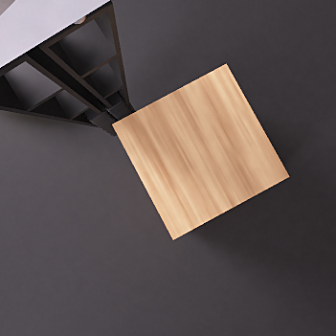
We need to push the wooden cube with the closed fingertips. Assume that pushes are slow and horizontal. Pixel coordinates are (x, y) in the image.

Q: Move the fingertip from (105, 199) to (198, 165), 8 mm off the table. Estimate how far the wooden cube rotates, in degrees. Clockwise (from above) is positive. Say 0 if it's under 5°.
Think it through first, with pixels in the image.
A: In the image, it goes mostly right.
The center of mass is at (202, 158). Projected to the push's height, it's at (203, 163).
The push's line passes through the center of mass.
Pushing right, through the center of mass, slides it with almost no turn.
Answer: 0
